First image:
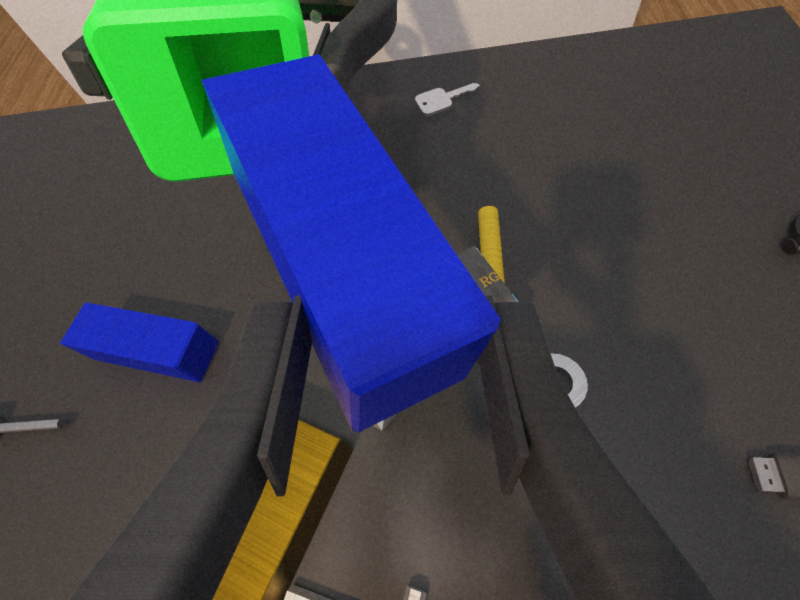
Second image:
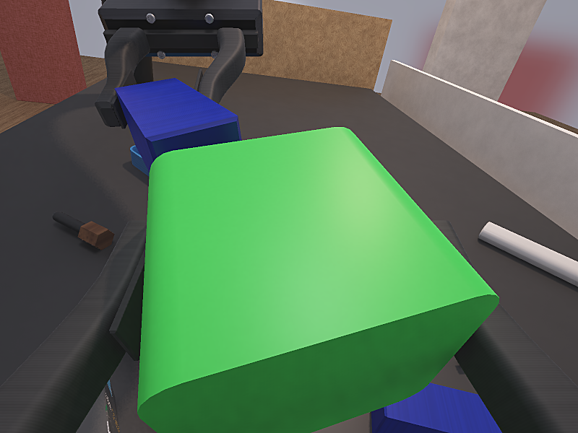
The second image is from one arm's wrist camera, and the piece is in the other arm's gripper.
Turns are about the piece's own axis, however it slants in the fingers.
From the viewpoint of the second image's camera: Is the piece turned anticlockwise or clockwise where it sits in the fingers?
Anticlockwise
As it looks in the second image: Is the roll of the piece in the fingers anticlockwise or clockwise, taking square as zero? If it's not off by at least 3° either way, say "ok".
Anticlockwise
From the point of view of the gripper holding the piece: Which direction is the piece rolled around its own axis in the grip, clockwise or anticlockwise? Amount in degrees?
Clockwise, 5°
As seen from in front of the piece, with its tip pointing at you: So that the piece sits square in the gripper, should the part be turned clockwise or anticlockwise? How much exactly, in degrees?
Clockwise, 5°
